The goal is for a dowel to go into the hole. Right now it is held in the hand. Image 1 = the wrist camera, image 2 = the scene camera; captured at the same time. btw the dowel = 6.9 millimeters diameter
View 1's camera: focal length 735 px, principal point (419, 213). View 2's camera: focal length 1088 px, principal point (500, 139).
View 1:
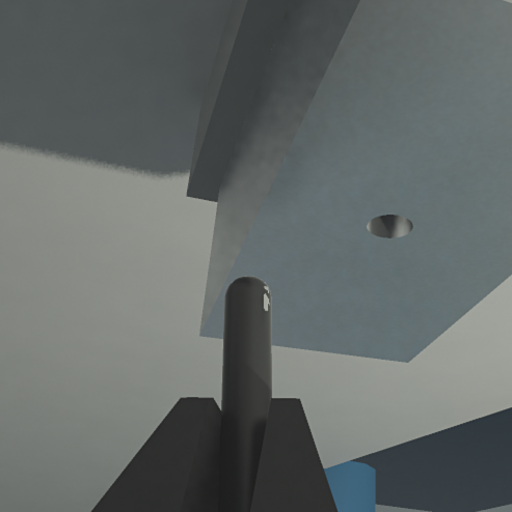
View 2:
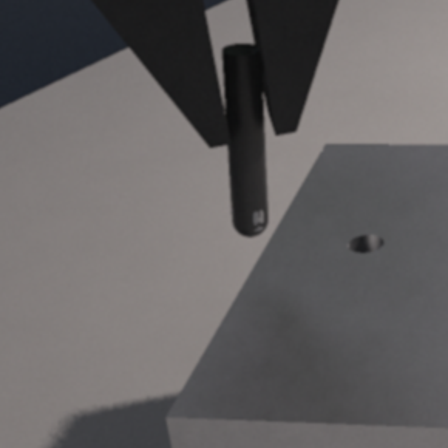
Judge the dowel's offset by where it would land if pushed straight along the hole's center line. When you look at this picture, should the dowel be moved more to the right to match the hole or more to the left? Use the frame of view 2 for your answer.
right

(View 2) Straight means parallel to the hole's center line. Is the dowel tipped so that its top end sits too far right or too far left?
right

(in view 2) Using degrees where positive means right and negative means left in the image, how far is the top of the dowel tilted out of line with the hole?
5°

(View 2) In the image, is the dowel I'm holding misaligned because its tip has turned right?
No

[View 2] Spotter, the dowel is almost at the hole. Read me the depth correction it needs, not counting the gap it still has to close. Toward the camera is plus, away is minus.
-4.0 mm

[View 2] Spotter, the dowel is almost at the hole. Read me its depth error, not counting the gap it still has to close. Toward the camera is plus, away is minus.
+4.0 mm

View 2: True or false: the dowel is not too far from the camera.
True
